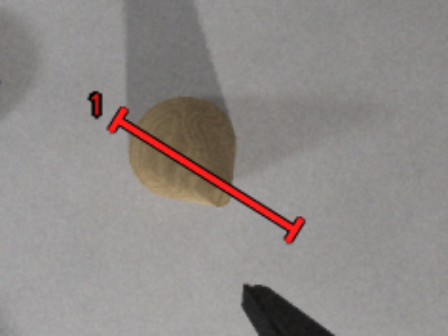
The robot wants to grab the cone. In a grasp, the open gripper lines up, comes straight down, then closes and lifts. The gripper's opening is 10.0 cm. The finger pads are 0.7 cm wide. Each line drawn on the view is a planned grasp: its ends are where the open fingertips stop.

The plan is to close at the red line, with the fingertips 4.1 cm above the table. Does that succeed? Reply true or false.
true
